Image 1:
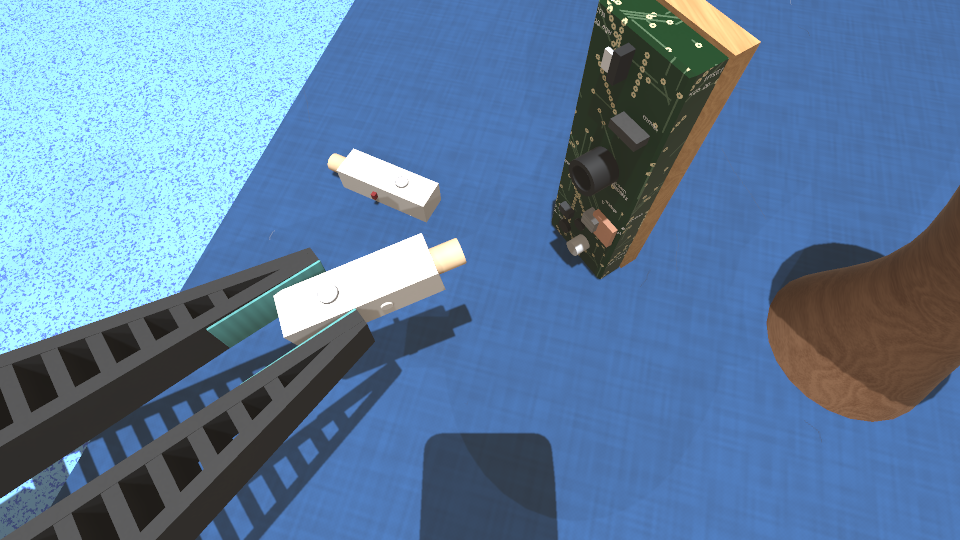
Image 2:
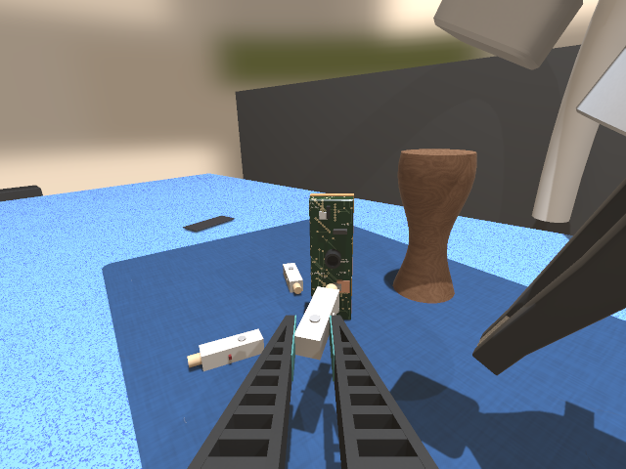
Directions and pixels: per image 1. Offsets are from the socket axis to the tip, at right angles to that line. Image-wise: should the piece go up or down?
Up
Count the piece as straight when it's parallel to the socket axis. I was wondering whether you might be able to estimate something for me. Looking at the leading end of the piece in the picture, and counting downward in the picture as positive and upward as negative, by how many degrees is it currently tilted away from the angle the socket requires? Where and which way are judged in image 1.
+7.3°
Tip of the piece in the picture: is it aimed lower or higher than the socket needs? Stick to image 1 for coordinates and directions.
lower
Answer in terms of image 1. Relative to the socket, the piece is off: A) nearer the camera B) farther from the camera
A
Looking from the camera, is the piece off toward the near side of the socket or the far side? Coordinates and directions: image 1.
Near side
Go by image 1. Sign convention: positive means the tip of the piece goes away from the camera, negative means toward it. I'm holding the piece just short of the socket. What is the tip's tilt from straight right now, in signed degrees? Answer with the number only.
-9.8
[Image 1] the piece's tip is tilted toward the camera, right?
yes
